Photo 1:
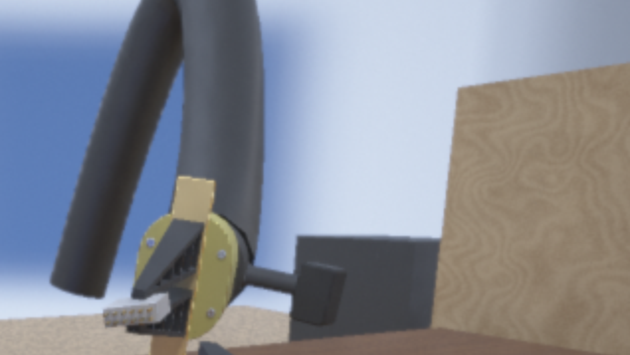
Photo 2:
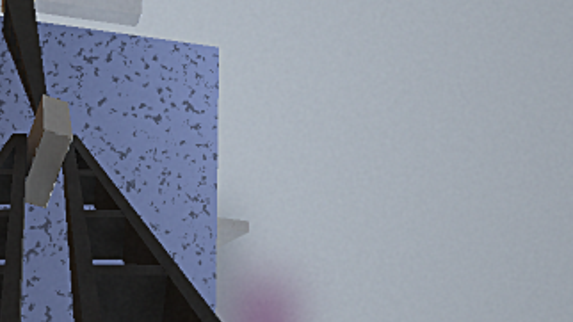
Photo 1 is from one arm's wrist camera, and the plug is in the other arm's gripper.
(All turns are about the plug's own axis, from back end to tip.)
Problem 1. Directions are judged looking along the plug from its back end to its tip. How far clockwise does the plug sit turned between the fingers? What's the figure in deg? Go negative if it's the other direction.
+17
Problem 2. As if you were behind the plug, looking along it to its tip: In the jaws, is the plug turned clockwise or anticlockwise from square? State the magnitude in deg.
17 deg clockwise
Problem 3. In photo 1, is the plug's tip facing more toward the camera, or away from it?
Toward
